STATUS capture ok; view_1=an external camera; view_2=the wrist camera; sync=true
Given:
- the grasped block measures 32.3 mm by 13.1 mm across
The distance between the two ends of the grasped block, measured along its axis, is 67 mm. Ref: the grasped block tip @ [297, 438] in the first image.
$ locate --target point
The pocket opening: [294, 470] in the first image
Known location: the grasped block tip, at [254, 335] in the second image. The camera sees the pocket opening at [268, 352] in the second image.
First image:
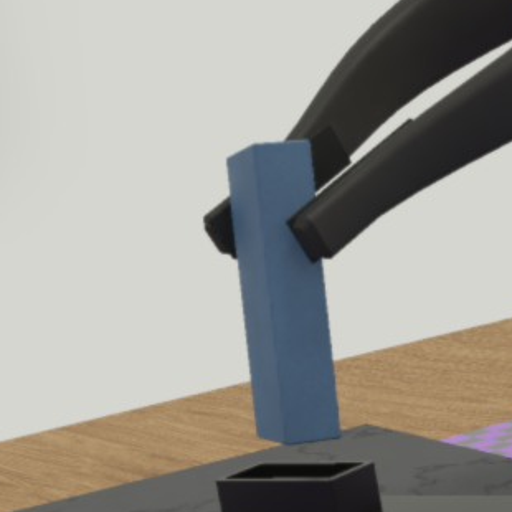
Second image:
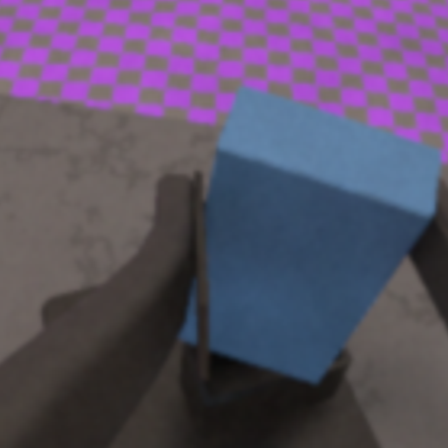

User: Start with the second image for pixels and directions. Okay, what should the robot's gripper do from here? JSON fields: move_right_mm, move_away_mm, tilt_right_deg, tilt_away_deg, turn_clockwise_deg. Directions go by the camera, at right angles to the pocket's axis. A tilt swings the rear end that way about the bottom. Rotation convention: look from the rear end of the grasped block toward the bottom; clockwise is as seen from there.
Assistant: {"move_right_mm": 3.9, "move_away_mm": 1.4, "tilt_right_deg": -4, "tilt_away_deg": 5, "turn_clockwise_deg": -36}
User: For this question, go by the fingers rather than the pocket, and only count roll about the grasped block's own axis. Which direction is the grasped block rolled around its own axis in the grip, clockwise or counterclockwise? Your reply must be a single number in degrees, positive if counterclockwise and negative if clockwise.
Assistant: -17.8
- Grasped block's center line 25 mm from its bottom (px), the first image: [286, 331]
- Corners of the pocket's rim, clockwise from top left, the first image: [222, 478], [261, 463], [366, 462], [329, 478]
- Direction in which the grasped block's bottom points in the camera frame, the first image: [0.10, 0.99, 0.08]
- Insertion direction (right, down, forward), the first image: [0.15, 0.97, 0.19]
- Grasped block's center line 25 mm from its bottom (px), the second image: [277, 283]
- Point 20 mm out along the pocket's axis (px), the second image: [281, 306]
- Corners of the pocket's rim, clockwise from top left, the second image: [190, 346], [320, 309], [344, 357], [210, 398]
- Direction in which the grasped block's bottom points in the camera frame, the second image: [-0.10, 0.54, 0.84]
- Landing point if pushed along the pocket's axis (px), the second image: [250, 353]
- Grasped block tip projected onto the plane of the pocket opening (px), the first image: [304, 471]
